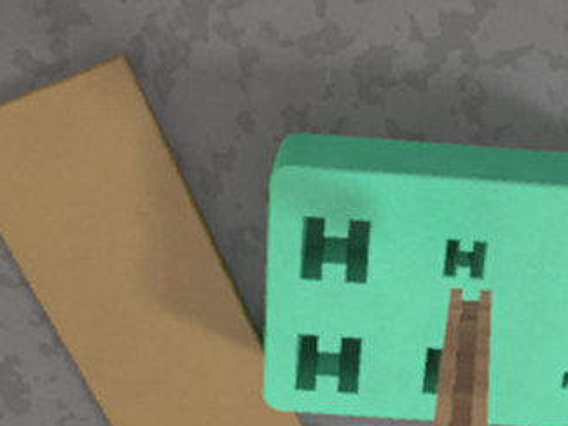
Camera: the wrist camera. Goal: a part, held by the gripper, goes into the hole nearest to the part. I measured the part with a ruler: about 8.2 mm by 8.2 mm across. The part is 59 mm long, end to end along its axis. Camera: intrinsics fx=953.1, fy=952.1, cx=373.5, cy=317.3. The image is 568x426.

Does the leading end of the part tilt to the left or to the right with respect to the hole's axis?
Right

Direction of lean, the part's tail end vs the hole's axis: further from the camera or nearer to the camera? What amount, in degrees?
2 deg nearer

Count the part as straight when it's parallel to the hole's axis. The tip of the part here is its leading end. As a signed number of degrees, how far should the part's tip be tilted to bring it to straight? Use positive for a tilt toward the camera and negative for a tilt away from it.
+2°

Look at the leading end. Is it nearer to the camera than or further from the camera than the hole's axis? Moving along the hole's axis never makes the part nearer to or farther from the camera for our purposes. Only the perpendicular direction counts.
Further
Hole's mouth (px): (464, 259)
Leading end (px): (470, 307)
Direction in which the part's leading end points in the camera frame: [0.12, -0.43, 0.90]
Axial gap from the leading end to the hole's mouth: 0.017 m
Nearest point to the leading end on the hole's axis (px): (472, 293)
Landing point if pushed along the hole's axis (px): (463, 273)
